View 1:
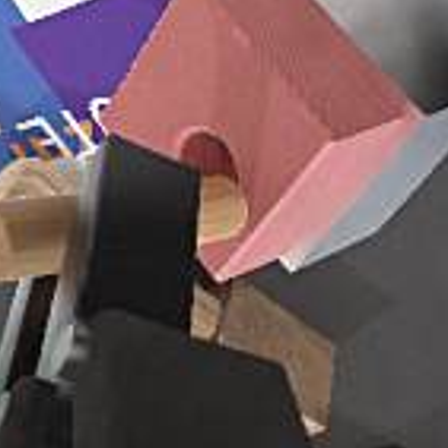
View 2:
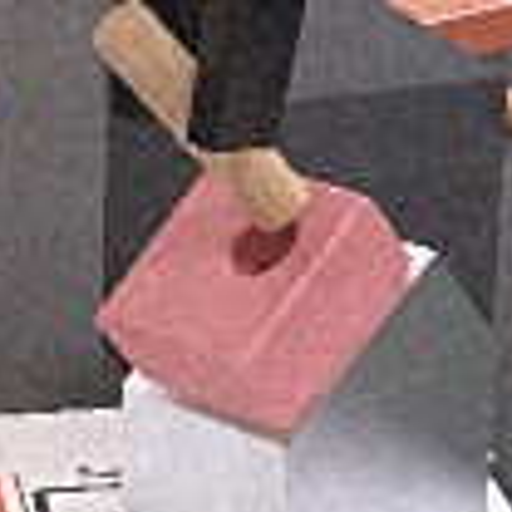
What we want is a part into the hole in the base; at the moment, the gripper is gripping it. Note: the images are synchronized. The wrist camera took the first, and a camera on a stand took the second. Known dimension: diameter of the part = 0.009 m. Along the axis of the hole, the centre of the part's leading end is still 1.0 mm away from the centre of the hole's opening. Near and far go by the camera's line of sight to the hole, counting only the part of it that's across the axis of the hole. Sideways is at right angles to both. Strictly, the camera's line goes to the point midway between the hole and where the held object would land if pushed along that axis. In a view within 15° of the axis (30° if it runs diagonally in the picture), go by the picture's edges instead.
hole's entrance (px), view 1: (203, 170)
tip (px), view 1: (220, 206)
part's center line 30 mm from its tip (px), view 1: (59, 233)
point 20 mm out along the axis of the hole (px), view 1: (89, 201)
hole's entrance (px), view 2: (260, 242)
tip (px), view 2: (283, 207)
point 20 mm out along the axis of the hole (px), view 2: (197, 158)
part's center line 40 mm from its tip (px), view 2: (122, 29)
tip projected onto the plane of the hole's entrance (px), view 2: (286, 211)
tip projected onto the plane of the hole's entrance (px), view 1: (225, 204)

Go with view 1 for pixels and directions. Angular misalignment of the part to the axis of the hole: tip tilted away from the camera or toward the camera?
away

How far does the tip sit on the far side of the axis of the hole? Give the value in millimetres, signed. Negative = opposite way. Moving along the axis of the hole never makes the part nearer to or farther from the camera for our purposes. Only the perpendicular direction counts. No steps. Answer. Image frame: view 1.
-1.9

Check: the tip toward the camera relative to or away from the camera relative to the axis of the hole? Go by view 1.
toward
